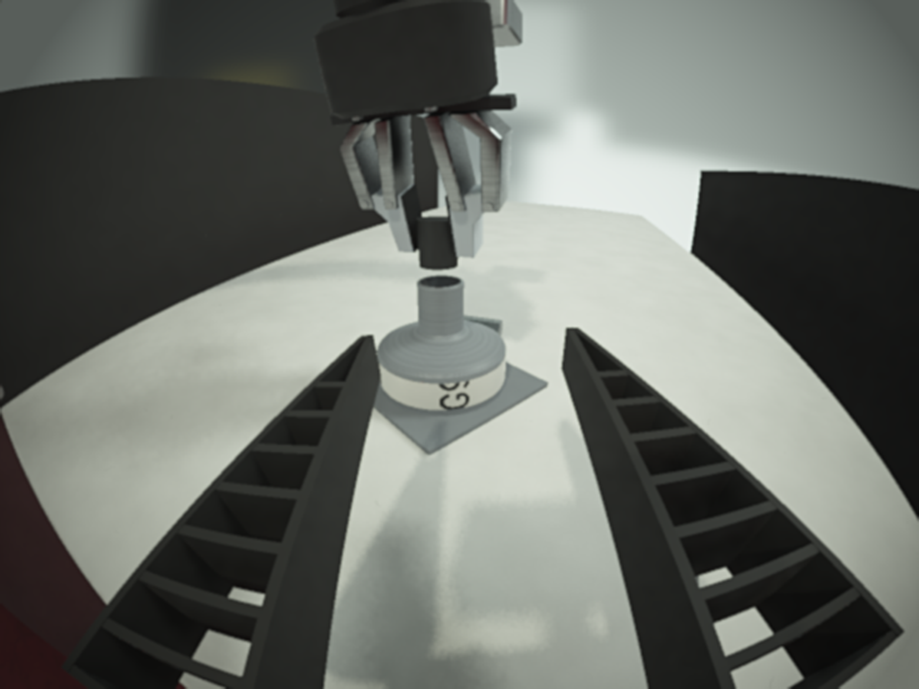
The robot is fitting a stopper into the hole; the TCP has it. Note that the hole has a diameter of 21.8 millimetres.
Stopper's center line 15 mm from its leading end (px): [438, 237]
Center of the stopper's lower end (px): [438, 265]
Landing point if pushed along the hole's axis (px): [438, 280]

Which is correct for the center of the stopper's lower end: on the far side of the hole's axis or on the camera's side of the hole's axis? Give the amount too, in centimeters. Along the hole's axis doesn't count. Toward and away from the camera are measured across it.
Can't tell exactly from this view: probably between 0.70 cm to the camera's side and 0.40 cm to the far side. I'd look again from closer, or from another side.
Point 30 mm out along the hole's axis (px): [439, 224]
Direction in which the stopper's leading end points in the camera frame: [-0.02, 0.90, 0.43]
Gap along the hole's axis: 0.81 cm
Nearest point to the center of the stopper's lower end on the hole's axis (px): [440, 266]
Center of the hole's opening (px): [440, 281]
